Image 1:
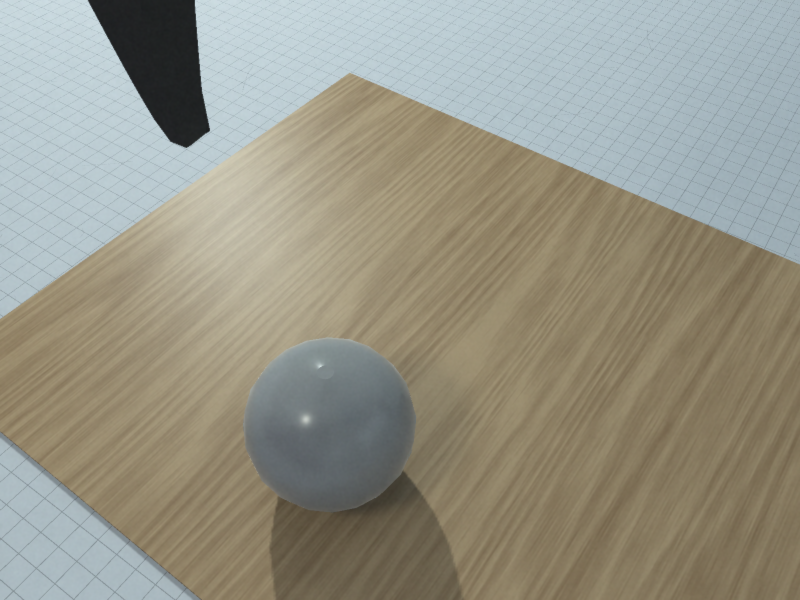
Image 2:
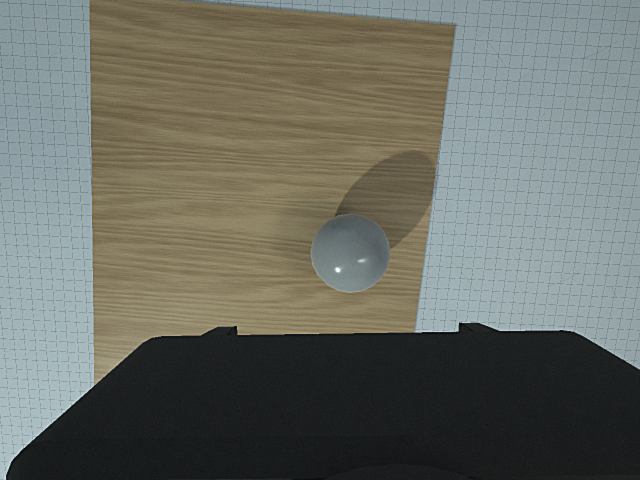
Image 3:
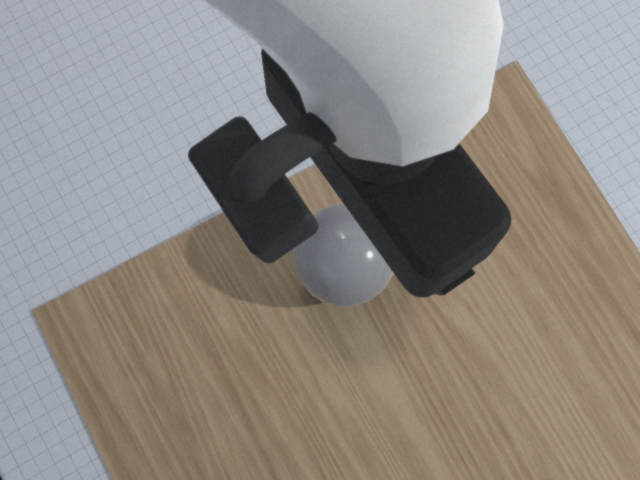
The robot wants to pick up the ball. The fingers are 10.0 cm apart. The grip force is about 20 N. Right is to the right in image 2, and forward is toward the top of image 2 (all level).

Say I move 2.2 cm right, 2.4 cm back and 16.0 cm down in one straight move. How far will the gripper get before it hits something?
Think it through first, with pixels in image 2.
Path of the gripper's tip: (347, 328) to (359, 283)
Height above the table: 21.0 cm to 5.0 cm
Nothing is in the way.
Answer: All the way
